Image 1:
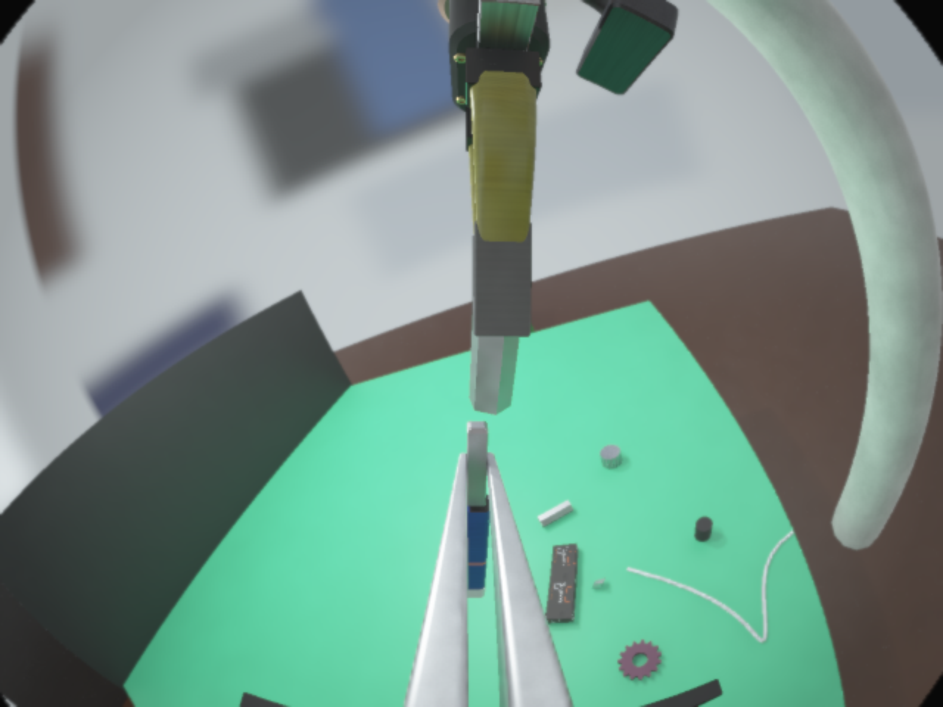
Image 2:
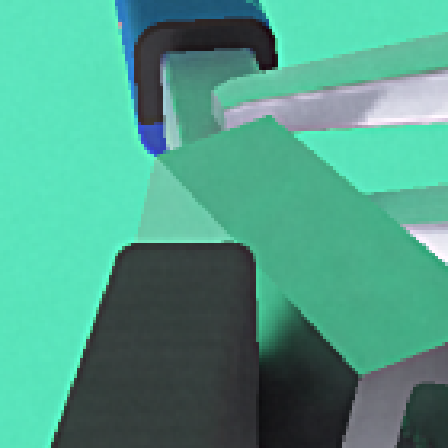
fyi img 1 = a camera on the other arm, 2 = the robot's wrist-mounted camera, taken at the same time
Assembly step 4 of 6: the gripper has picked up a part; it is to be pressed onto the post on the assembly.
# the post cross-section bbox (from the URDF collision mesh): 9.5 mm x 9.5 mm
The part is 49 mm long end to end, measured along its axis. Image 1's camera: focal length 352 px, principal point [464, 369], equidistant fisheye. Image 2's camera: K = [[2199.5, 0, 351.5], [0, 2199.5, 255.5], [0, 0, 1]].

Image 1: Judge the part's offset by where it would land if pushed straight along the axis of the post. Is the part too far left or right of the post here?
right
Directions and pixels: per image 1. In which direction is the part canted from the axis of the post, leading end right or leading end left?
left
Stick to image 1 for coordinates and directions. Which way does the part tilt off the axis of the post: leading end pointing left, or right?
left
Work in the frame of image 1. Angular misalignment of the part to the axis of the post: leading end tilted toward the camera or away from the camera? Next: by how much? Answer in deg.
11° away
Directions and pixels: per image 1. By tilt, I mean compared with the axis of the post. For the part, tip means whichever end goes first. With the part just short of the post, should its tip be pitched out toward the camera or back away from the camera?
Out toward the camera
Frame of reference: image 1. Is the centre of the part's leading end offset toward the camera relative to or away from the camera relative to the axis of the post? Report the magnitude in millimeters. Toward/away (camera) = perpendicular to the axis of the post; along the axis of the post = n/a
2.2 mm away
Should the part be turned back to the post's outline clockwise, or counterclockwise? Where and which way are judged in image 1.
counterclockwise
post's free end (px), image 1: [477, 424]
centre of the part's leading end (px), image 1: [489, 402]
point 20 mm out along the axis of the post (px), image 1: [478, 383]
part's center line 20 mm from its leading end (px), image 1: [493, 363]
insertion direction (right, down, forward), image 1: [0.00, 0.93, 0.37]
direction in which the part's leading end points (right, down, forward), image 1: [-0.03, 0.85, 0.53]
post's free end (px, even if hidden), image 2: [253, 245]
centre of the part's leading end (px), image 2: [240, 229]
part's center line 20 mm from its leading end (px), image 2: [318, 311]
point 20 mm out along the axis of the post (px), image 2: [280, 336]
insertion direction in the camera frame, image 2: [-0.14, -0.35, 0.93]
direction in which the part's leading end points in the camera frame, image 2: [-0.32, -0.30, 0.90]
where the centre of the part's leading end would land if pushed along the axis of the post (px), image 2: [228, 188]
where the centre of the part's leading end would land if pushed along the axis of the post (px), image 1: [489, 422]
